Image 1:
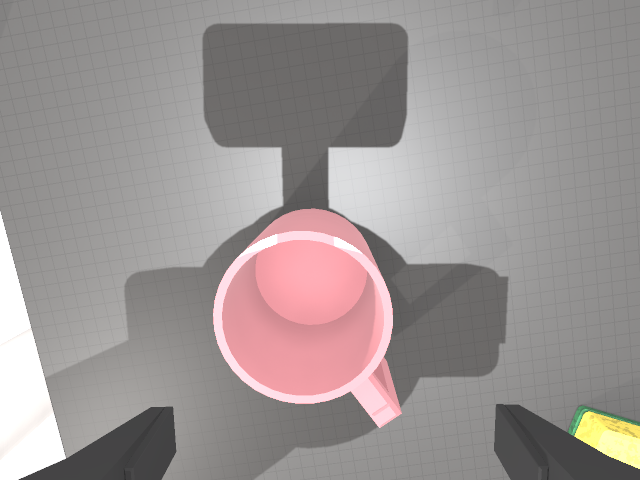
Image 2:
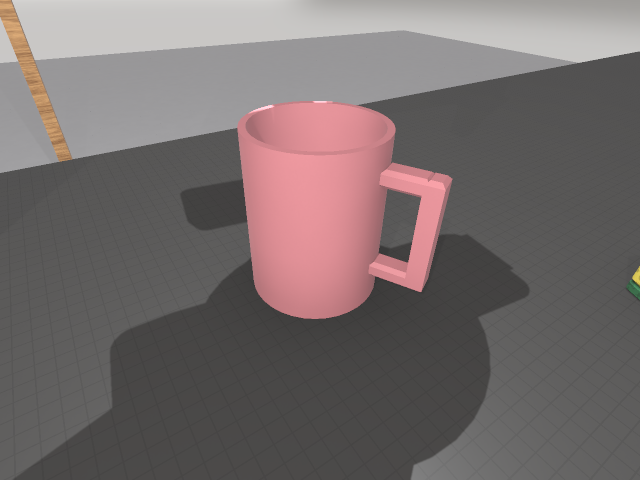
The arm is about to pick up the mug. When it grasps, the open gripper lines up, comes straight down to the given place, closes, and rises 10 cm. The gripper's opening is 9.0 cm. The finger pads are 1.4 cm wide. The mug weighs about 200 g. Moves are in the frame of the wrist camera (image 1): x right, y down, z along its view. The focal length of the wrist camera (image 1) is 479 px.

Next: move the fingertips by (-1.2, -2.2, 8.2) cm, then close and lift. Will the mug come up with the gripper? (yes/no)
yes

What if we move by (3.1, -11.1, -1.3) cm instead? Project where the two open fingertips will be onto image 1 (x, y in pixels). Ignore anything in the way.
(280, 17) and (635, 8)

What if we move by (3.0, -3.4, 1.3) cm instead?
(285, 303) and (577, 300)

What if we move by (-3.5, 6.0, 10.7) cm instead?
(170, 464) and (348, 463)
